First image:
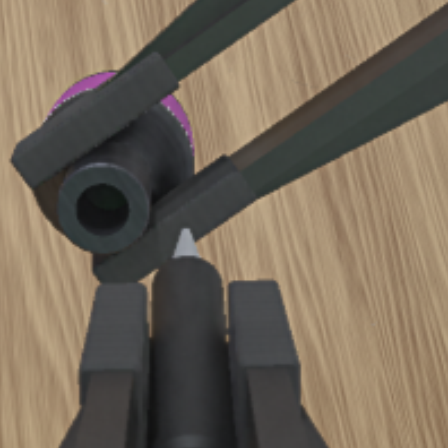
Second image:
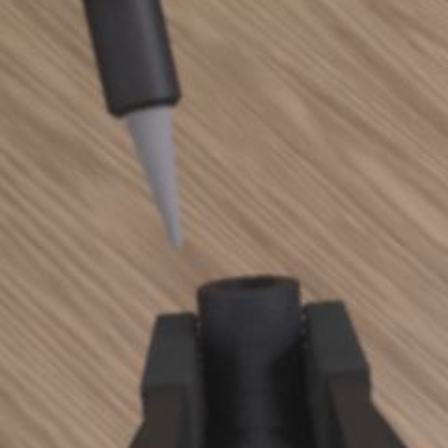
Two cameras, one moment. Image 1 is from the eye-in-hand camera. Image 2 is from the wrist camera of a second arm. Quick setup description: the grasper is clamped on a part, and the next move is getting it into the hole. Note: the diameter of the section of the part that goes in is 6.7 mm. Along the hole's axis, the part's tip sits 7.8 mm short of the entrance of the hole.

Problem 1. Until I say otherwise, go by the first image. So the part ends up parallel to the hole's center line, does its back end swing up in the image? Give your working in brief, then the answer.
Tip at (185, 231)
50 mm back along its center line: (190, 393)
If it were straight, that would be at (188, 333)
The difference has a component of 62.0 px down in the image
At about 7.49 px/mm, that's 62.0 / 7.49 = 8.3 mm
Its back end leans asin(8.3 / 50) = 10° that way, so its tip points up in the image
=> Yes

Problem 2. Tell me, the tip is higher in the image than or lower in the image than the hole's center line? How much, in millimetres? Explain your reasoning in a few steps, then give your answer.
Tip at (185, 231), hole at (102, 210)
Gap along the axis ≈ 7.8 mm
Pushed straight in, it lands at (185, 220)
Its miss has a component of 10.2 px down in the image
Scale that way ≈ 5.79 px/mm
Offset = 10.2 / 5.79 = 1.8 mm
=> Lower, 1.8 mm

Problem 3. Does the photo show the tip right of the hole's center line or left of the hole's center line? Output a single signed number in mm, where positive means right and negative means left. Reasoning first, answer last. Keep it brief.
Tip at (185, 231), hole at (102, 210)
Gap along the axis ≈ 7.8 mm
Pushed straight in, it lands at (185, 220)
Its miss has a component of 82.9 px right
Scale that way ≈ 5.95 px/mm
Offset = 82.9 / 5.95 = 13.9 mm
=> 13.9
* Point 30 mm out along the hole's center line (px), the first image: (90, 258)
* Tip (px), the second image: (177, 248)
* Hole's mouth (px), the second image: (247, 284)
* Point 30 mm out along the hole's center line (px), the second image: (231, 82)
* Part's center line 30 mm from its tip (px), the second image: (128, 34)
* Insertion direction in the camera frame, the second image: [0.08, 0.98, 0.18]
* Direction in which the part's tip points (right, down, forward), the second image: [0.22, 0.97, 0.09]
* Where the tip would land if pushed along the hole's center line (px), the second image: (182, 302)

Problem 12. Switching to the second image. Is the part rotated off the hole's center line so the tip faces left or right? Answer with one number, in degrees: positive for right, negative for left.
8
